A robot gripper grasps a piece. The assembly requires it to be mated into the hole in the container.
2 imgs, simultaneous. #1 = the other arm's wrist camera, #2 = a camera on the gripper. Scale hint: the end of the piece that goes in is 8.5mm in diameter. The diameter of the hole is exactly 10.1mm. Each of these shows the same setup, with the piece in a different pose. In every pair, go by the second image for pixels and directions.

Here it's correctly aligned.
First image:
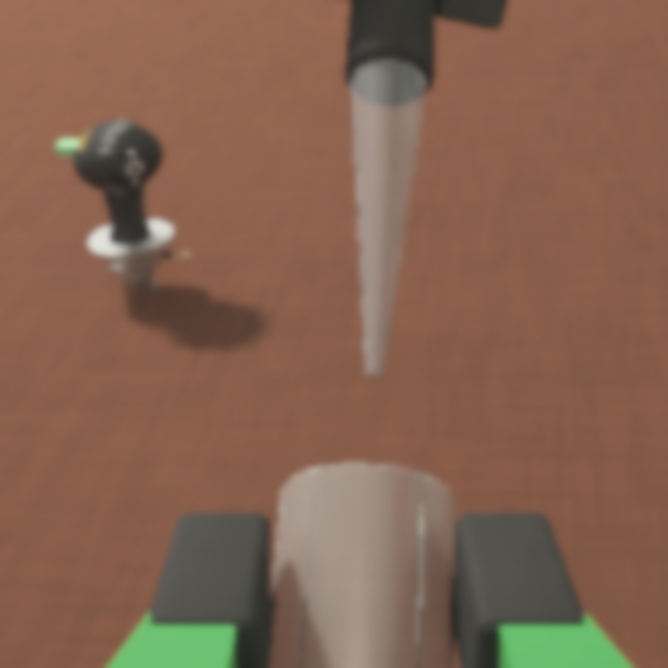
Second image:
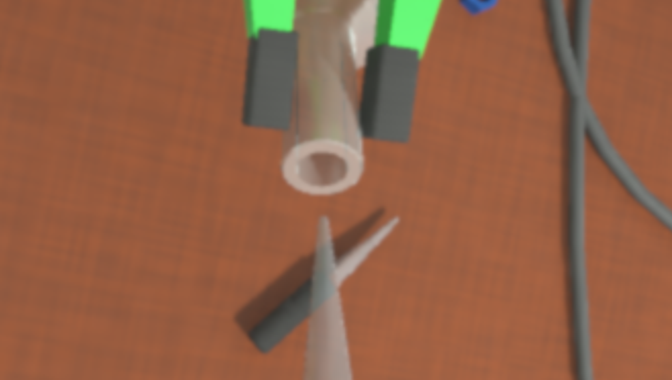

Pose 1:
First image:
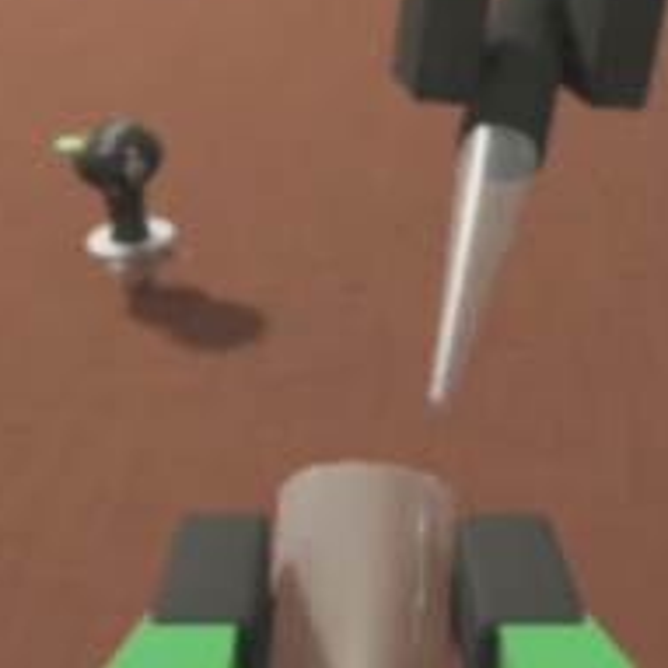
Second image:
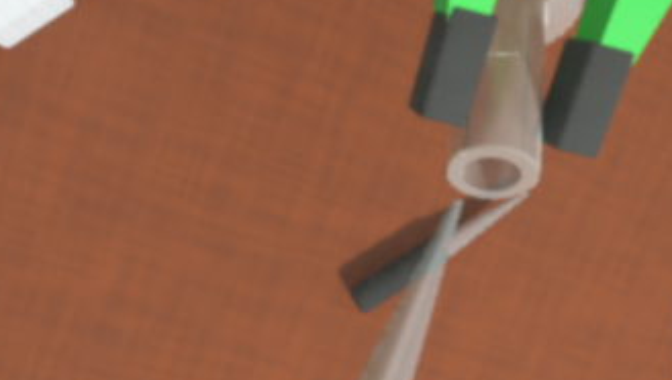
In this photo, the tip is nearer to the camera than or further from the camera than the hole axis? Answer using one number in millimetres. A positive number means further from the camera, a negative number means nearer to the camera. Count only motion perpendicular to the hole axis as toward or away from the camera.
-4
